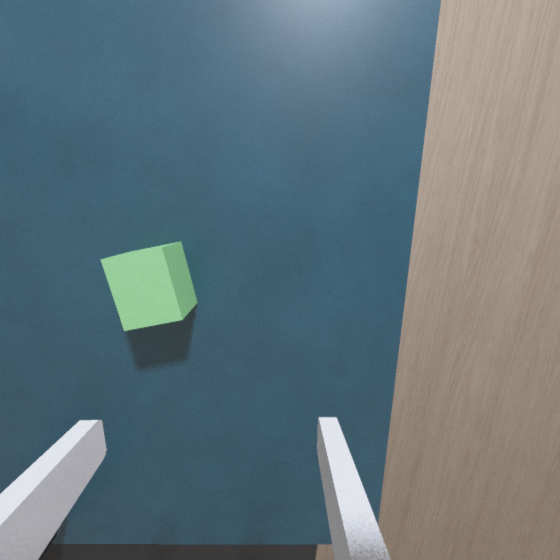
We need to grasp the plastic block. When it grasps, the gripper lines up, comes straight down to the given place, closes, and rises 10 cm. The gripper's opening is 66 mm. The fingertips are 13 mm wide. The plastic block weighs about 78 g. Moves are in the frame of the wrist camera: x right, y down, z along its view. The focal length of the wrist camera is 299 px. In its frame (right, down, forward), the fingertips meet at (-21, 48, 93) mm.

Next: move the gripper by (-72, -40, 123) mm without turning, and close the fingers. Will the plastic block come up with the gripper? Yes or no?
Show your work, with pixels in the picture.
Open fingertips: (103, 291) and (196, 291)
Their height above the table: 28 mm
Way in: clear.
The fingers overlap it by 13 mm from their tips.
Width at the pads: 44 mm
Once gripped, the pads press on it about 10° from head-on.
Weight: about 78 g
Center of mass: (154, 283), 4 mm horizontally from the middle of where it's gripped
The pads can hold that.
Answer: Yes

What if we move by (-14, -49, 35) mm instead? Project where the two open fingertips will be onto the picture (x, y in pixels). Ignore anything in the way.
(119, 276) and (273, 276)

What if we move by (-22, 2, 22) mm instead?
(81, 411) and (253, 409)

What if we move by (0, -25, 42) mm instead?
(158, 330) and (305, 329)

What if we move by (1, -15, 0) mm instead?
(108, 386) and (321, 384)
